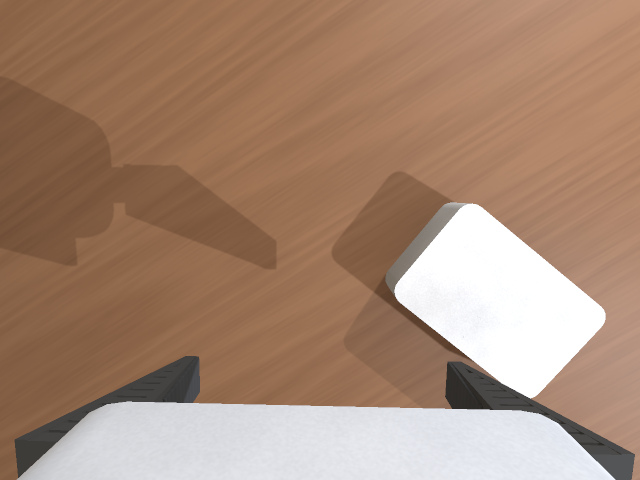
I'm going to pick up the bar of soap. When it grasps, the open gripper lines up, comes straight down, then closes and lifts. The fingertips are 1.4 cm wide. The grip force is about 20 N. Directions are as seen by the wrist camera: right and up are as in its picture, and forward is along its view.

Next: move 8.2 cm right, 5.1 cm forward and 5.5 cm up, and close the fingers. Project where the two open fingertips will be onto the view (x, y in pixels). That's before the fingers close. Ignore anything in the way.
[389, 231] and [569, 234]

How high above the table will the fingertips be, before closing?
0.8 cm

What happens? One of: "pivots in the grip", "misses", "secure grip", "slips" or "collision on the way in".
slips

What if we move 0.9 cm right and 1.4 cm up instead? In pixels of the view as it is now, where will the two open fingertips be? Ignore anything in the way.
[224, 337] and [470, 342]

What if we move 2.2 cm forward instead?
[216, 355] and [428, 359]

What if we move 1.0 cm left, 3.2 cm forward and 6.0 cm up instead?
[201, 220] and [400, 223]

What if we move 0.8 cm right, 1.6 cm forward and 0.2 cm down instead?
[230, 365] and [451, 370]
